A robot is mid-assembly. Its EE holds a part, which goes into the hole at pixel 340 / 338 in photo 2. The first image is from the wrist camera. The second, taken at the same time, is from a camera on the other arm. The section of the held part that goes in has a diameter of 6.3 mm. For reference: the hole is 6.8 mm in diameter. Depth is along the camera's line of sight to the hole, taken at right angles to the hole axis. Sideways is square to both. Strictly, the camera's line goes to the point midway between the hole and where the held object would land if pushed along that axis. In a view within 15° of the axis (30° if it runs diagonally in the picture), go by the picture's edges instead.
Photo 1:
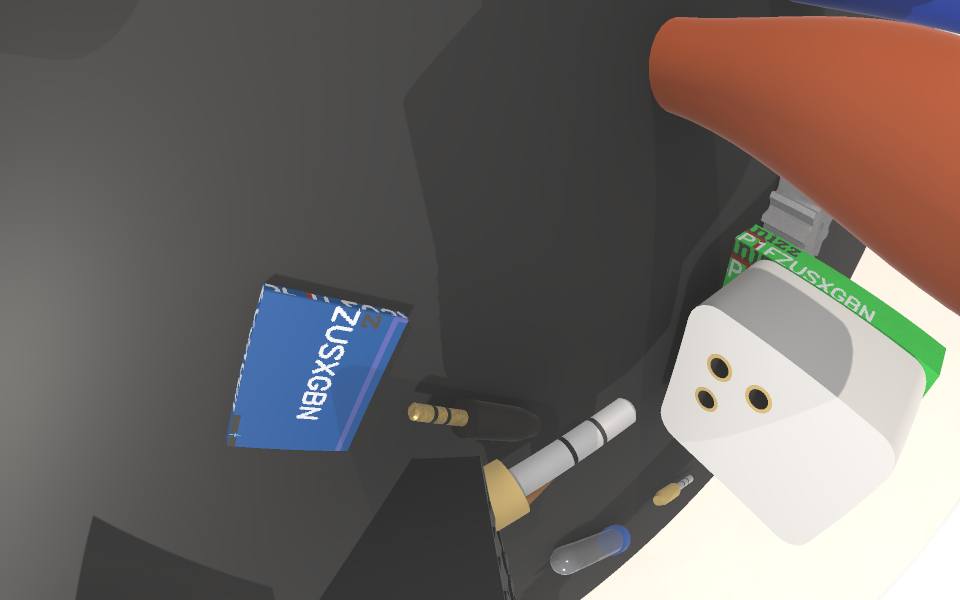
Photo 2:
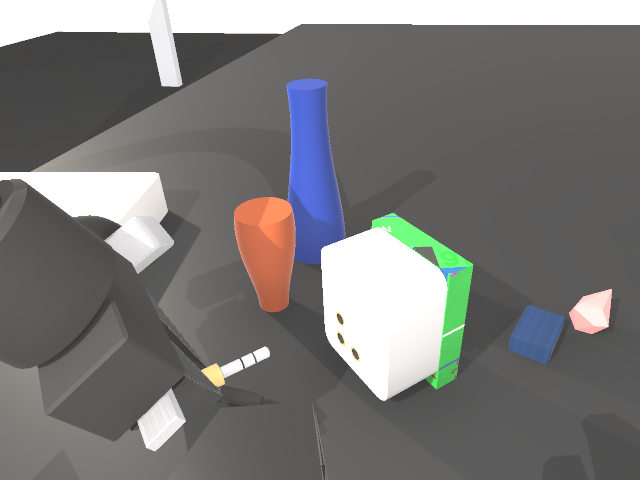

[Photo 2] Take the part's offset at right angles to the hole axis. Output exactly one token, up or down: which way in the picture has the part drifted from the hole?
up

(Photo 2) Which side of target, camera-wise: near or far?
Far.

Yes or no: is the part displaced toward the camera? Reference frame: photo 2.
No
